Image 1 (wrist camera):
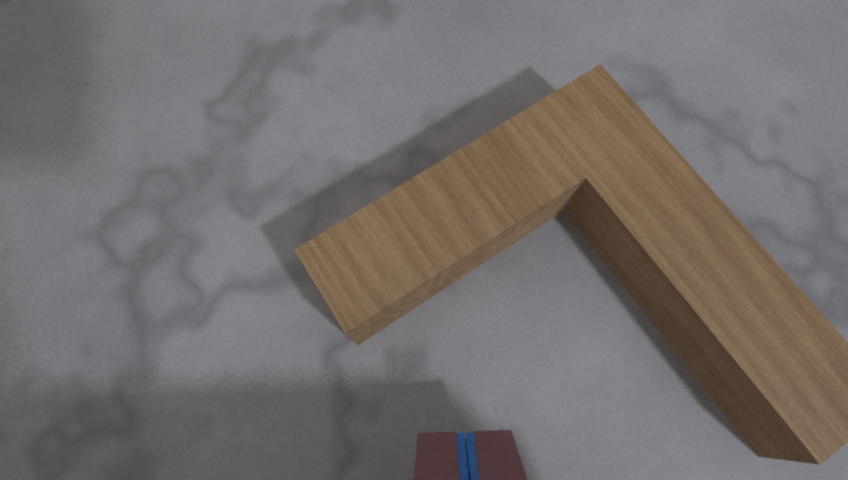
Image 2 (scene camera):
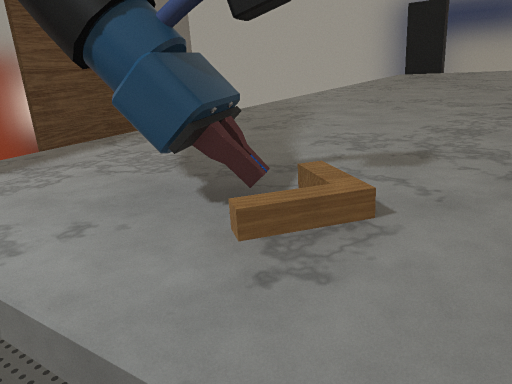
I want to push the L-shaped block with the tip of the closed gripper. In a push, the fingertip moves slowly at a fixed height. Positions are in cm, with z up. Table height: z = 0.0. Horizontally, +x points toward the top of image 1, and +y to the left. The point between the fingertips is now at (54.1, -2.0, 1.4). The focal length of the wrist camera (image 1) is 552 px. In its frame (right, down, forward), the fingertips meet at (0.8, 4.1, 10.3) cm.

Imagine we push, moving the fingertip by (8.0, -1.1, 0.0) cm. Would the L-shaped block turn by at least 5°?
Yes.

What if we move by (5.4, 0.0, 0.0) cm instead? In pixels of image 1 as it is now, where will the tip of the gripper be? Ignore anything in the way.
(460, 192)
